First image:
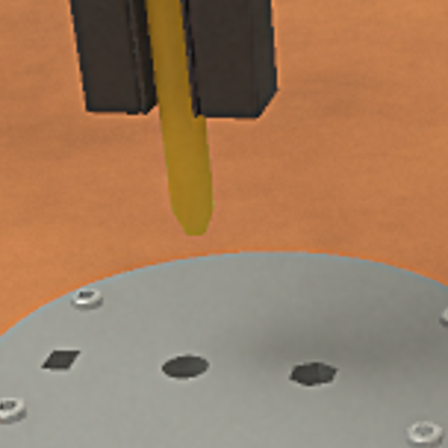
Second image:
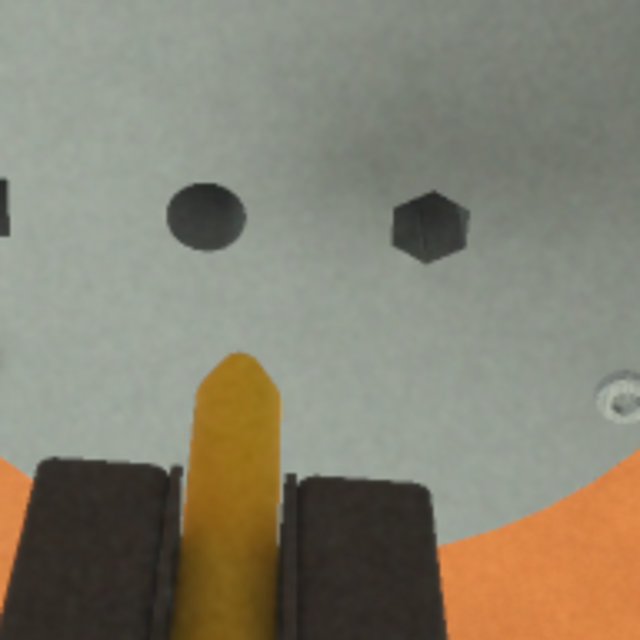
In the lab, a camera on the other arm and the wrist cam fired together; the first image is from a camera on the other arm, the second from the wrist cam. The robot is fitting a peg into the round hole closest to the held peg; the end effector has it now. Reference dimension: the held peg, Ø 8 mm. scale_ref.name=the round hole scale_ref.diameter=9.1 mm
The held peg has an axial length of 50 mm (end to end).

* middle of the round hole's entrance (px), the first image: x=185, y=366
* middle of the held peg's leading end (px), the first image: x=195, y=231
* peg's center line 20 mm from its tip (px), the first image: x=183, y=124
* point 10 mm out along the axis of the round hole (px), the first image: x=179, y=320
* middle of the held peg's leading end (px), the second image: x=240, y=369
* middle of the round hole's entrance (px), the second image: x=206, y=217
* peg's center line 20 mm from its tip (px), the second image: x=230, y=519
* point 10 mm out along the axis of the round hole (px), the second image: x=200, y=266
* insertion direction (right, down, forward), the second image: [0.05, -0.43, 0.90]
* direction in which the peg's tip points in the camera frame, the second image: [0.05, -0.43, 0.90]
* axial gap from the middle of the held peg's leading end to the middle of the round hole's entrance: 28 mm
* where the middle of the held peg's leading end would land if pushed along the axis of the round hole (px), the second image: x=249, y=215
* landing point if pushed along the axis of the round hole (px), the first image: x=210, y=366

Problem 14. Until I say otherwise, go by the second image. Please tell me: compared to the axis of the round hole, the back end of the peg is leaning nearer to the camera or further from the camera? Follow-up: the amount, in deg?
0°

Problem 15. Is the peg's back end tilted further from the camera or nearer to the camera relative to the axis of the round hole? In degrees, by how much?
0°
